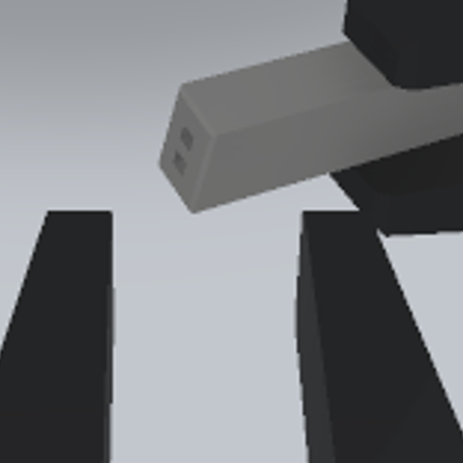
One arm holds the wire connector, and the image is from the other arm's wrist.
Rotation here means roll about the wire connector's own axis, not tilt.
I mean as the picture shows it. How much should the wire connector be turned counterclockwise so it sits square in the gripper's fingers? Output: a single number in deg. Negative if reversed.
+14

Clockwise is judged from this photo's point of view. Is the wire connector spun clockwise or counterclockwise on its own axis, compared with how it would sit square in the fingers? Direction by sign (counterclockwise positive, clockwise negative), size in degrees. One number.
-14
